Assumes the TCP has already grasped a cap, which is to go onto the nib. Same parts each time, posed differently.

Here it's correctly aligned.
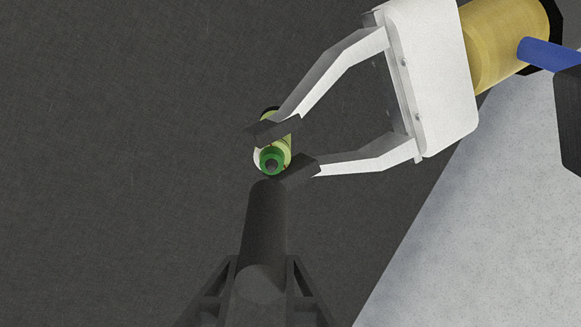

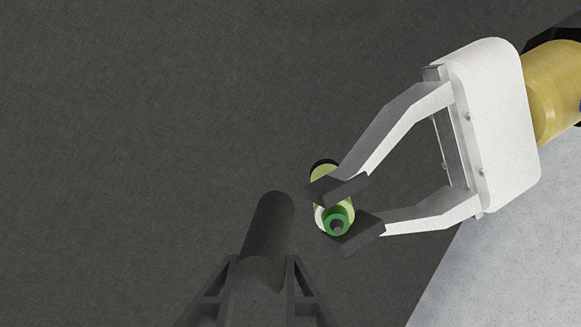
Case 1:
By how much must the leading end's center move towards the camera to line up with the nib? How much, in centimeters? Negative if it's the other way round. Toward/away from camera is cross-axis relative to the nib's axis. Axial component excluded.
-1.6

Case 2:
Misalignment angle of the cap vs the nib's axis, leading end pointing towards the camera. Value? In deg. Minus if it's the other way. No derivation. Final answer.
-4

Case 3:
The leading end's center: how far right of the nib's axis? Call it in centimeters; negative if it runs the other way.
-2.8

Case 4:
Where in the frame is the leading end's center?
(276, 207)

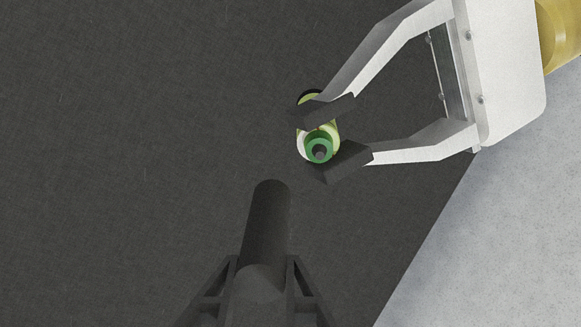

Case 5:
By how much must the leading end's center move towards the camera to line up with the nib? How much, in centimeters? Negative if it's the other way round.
1.8

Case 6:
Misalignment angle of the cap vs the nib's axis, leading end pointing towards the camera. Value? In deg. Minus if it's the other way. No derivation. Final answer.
0

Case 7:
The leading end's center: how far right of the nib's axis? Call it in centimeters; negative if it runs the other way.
-2.2

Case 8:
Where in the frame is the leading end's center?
(272, 195)

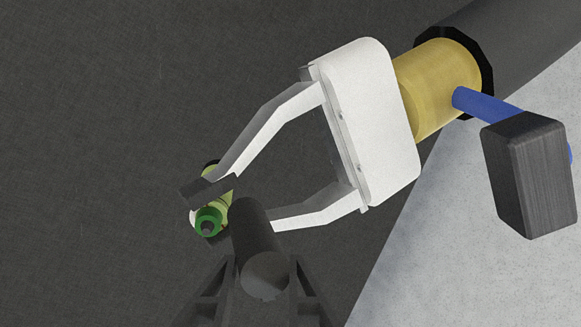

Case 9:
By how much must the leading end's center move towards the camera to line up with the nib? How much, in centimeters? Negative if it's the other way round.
-1.6

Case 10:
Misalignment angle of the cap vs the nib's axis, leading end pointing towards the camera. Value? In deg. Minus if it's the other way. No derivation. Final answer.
-10

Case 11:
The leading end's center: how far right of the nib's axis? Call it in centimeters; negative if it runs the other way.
1.7

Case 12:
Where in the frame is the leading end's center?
(245, 214)

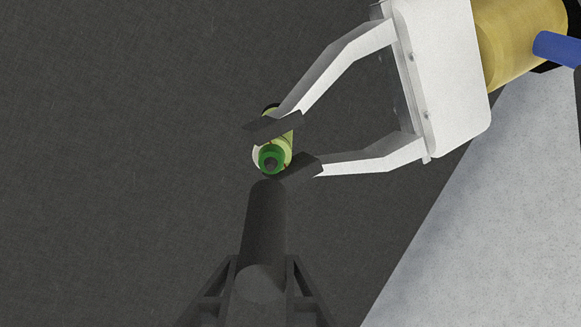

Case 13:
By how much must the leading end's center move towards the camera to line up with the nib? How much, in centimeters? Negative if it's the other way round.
0.5

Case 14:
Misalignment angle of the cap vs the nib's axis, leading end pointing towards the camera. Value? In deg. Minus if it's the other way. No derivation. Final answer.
0

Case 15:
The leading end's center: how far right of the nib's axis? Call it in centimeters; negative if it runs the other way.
0.1

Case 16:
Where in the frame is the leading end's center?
(268, 194)
